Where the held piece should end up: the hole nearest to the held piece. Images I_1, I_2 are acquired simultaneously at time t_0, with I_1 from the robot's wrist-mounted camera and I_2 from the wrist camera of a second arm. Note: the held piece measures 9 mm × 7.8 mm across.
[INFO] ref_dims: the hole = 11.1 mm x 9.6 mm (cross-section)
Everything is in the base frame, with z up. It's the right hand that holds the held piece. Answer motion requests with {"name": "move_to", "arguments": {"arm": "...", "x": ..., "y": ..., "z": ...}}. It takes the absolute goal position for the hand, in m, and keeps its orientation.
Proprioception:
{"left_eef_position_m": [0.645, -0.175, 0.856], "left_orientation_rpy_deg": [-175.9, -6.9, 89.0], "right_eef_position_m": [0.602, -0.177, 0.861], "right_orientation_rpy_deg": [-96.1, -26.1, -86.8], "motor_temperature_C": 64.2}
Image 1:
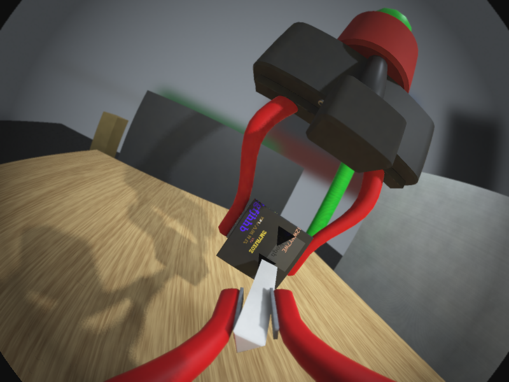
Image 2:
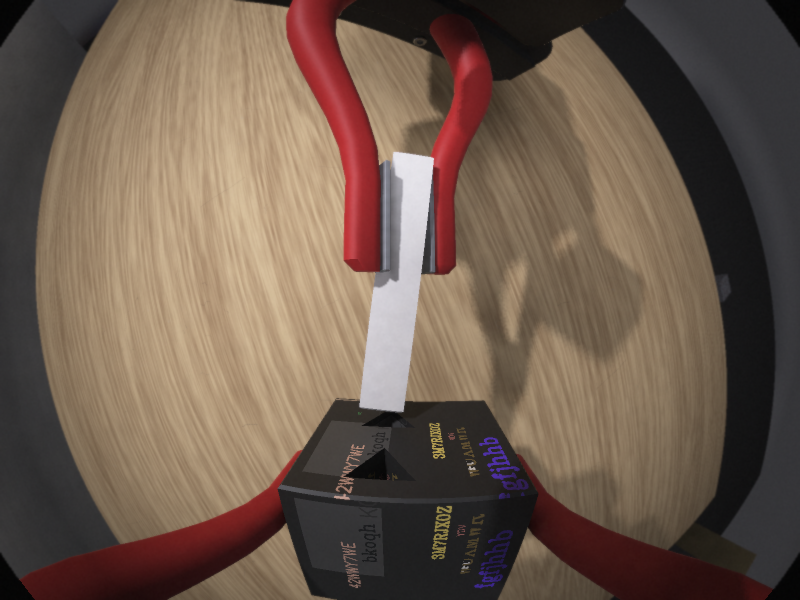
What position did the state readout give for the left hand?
[0.645, -0.175, 0.856]
